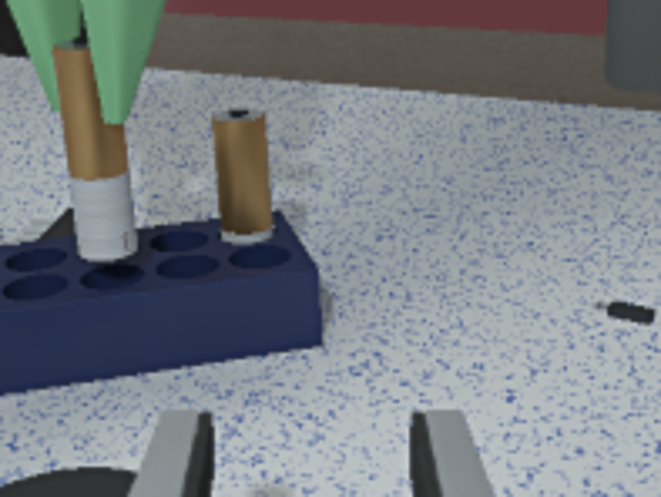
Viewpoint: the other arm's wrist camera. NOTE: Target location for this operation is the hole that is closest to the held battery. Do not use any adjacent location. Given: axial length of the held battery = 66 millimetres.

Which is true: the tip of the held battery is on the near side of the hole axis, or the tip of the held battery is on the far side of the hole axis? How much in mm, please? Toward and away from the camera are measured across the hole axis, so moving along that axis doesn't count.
Unclear from this view: probably between 6.0 mm to the near side and 6.0 mm to the far side. A closer look or another angle would help.
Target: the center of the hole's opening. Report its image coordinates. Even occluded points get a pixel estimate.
[112, 276]
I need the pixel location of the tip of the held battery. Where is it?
[108, 250]
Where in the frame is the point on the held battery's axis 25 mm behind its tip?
[99, 174]
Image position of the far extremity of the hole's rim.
[111, 264]
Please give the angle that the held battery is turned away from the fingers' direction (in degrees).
5
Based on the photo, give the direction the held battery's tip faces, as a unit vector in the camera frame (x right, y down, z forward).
[0.05, 0.94, 0.35]
